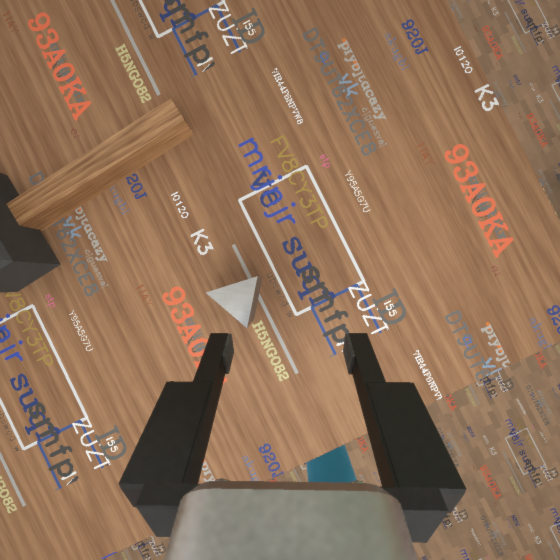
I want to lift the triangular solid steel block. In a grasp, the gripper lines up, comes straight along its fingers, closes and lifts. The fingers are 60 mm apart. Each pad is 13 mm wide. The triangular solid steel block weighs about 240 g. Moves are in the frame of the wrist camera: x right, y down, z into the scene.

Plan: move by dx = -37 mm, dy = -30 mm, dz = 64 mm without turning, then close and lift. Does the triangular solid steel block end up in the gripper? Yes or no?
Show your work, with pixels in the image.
Open fingertips: (200, 284) and (276, 284)
Their height above the table: 36 mm
Way in: clear.
The fingers overlap it by 10 mm from their tips.
Width at the pads: 40 mm
Once gripped, the pads press on it about 5° from head-on.
Weight: about 240 g
Center of mass: (241, 297)
The pads can hold that.
Answer: Yes

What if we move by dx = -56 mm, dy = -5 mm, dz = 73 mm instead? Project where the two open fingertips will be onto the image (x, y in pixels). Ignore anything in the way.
(181, 315) and (254, 314)

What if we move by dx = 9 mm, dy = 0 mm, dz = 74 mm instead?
(259, 321) and (332, 320)
